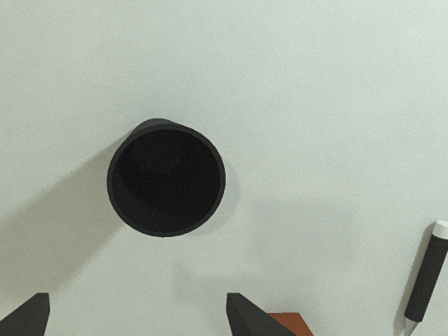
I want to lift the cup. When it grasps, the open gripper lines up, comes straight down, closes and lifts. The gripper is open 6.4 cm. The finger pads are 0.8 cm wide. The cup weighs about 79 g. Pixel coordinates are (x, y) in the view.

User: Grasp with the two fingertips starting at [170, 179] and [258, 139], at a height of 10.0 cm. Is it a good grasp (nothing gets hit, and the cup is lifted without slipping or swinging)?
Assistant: Yes.
